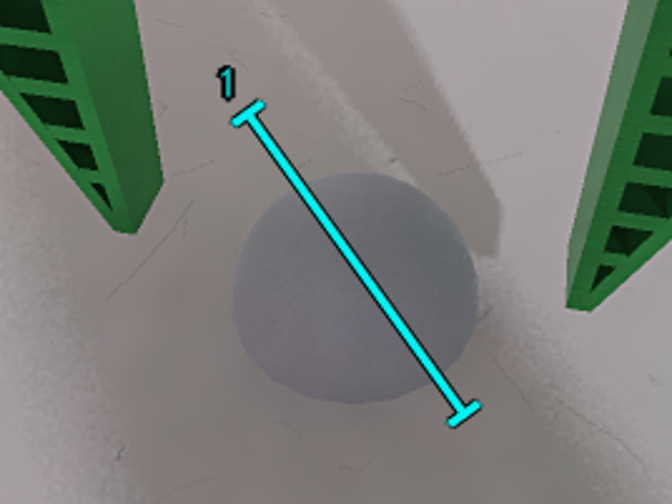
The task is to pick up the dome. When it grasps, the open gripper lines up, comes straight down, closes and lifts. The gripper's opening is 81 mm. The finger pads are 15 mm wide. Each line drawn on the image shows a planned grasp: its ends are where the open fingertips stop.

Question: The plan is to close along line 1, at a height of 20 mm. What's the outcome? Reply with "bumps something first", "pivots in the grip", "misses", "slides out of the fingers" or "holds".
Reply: slides out of the fingers
